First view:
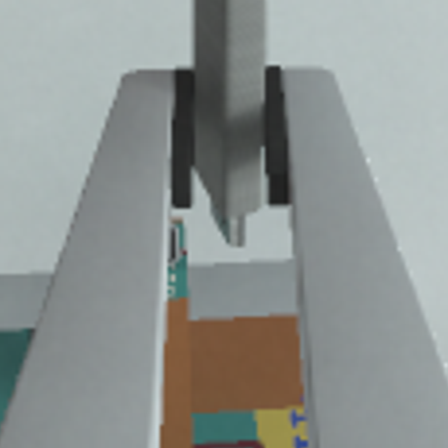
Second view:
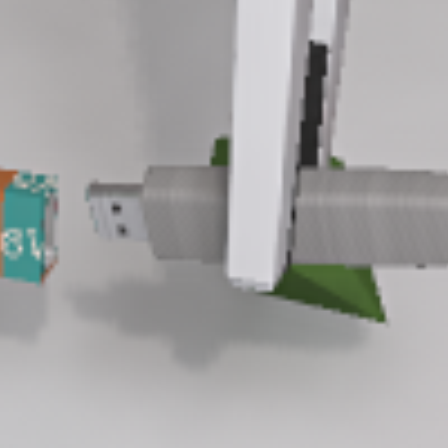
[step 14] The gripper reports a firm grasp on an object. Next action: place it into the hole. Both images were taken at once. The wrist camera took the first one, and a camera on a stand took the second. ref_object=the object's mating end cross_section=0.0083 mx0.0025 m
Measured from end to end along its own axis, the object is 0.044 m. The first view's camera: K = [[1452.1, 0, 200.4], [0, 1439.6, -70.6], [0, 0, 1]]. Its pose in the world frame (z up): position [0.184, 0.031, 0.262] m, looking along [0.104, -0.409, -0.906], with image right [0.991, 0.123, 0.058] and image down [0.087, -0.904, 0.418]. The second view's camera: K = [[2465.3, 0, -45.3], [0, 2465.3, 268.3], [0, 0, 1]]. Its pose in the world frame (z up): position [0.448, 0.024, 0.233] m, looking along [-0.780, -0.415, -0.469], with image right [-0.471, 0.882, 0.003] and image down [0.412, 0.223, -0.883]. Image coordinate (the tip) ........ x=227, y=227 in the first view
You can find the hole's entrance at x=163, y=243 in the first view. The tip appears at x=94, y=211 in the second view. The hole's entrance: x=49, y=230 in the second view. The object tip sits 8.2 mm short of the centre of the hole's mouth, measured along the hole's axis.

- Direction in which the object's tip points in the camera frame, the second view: [-0.93, -0.03, 0.37]
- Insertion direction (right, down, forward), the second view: [-0.94, -0.16, 0.30]
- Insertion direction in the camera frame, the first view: [0.02, 0.91, 0.42]
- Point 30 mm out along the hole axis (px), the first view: x=157, y=59
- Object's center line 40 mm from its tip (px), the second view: x=434, y=219
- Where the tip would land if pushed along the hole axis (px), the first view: x=228, y=276
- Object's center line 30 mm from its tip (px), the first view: x=229, y=52
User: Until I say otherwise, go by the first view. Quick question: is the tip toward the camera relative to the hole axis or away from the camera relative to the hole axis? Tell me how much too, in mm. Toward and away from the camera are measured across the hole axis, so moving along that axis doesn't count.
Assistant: Toward, 8 mm
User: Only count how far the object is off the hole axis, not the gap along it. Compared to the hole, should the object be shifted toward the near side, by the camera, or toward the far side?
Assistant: Toward the far side, 8 mm.
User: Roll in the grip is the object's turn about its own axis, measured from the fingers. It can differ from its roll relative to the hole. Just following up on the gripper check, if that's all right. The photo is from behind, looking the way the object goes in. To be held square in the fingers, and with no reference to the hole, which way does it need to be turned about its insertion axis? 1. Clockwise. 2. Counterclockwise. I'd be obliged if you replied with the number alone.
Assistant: 1
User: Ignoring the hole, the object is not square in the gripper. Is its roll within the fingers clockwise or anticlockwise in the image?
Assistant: Anticlockwise
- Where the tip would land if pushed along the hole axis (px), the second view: x=28, y=200
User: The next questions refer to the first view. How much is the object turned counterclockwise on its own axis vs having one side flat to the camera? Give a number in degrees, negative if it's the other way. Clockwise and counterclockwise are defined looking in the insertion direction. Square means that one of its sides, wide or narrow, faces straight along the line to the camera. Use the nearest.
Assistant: 23
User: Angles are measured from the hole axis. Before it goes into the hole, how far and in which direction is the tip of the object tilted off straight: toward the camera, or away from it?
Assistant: 9° away from the camera
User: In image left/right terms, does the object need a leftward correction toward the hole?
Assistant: Yes
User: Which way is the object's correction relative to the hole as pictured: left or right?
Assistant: Left
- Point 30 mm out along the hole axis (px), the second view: x=288, y=270
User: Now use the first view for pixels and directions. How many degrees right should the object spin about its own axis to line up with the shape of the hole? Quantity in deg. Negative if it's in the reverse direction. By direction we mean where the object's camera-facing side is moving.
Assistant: -18
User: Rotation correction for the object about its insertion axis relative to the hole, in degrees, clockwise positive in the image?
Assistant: +18
